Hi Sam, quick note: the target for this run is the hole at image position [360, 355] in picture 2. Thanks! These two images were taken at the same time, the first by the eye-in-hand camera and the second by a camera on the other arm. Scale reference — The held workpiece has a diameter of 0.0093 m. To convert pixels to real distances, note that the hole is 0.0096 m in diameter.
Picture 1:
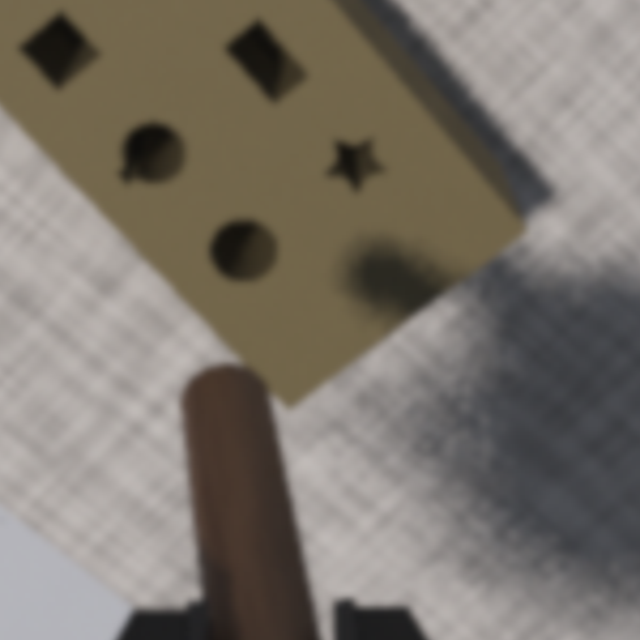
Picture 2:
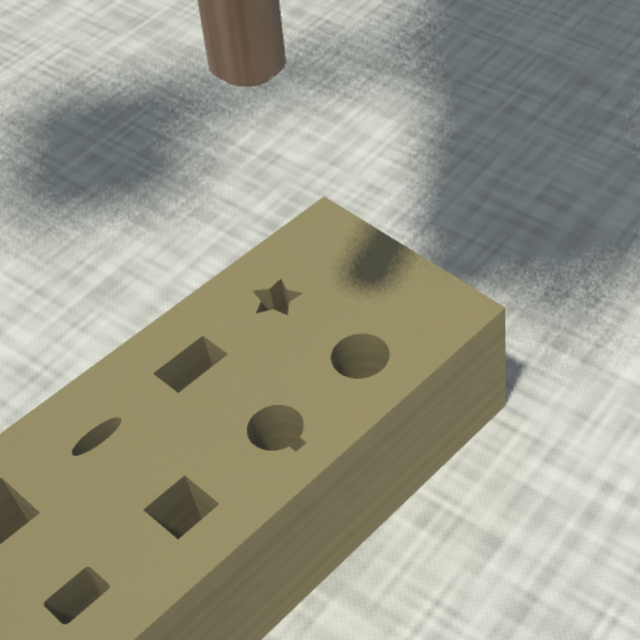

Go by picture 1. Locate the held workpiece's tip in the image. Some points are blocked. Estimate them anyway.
(224, 395)
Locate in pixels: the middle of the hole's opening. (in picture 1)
(243, 250)
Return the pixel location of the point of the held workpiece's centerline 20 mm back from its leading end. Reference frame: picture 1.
(242, 510)
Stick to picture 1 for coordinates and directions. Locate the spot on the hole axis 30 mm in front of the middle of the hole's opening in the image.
(241, 348)
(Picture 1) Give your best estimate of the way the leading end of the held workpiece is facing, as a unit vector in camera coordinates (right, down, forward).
[-0.11, -0.38, 0.92]
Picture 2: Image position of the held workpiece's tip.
(248, 72)
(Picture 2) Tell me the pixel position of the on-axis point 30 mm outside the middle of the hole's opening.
(339, 220)
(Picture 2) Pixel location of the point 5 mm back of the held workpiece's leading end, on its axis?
(243, 35)
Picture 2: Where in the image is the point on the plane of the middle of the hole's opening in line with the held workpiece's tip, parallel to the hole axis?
(310, 369)
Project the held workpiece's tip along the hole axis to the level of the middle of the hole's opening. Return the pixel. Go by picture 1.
(233, 195)
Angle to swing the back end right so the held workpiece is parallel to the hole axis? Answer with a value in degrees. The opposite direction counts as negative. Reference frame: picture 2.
-3
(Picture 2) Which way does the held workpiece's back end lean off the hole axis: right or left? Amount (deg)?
3° right
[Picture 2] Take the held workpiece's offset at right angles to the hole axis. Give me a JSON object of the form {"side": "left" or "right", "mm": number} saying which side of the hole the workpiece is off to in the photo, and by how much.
{"side": "left", "mm": 8.3}
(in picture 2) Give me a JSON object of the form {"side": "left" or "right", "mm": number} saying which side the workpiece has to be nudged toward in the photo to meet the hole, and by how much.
{"side": "right", "mm": 8.3}
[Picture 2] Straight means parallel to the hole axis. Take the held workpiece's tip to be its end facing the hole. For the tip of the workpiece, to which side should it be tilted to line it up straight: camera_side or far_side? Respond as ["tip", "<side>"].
["tip", "far_side"]
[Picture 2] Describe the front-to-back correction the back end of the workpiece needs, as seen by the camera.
Leaning toward the camera
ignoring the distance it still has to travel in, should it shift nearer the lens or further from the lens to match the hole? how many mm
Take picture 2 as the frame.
further from the lens, 1.0 mm
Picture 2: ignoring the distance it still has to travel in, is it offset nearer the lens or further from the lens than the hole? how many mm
nearer the lens, 1.0 mm
